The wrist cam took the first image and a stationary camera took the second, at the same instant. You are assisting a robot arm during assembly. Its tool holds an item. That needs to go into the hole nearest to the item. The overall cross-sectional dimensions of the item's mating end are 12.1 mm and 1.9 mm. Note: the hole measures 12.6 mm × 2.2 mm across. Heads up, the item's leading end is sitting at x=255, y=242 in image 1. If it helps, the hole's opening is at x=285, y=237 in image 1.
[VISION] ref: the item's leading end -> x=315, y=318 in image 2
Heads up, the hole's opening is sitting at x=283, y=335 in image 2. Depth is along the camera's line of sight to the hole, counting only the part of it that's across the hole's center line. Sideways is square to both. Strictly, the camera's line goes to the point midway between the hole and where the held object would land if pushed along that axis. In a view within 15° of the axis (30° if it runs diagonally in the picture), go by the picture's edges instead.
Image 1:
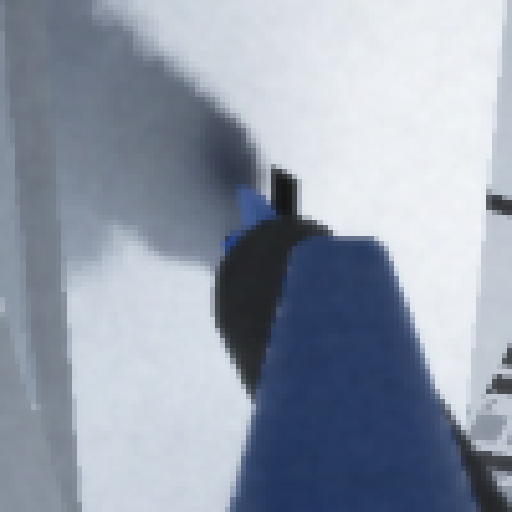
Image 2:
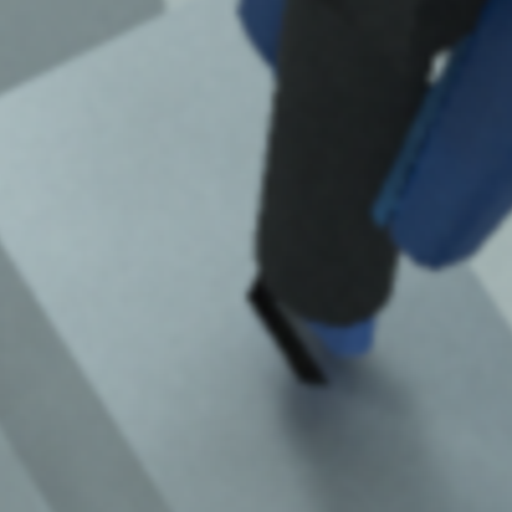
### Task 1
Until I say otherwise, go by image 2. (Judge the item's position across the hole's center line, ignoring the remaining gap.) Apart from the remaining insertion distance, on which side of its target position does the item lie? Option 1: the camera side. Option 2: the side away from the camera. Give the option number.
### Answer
2
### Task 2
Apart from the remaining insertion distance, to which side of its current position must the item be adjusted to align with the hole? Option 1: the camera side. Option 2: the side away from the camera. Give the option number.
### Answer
1
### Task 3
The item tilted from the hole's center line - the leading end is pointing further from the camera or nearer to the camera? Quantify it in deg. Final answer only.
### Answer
0°
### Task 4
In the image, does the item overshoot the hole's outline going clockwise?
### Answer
No.
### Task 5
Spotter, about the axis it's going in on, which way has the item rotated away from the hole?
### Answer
Counterclockwise
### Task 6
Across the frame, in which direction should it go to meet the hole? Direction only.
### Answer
left
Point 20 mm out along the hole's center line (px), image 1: x=363, y=372
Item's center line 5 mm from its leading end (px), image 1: x=272, y=273
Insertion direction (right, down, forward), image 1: [-0.28, -0.56, 0.78]
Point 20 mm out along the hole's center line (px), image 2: x=303, y=199
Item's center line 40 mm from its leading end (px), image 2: x=360, y=30
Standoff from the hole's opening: 1.2 mm
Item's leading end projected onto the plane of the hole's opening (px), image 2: x=314, y=326
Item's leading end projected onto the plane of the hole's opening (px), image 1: x=251, y=234
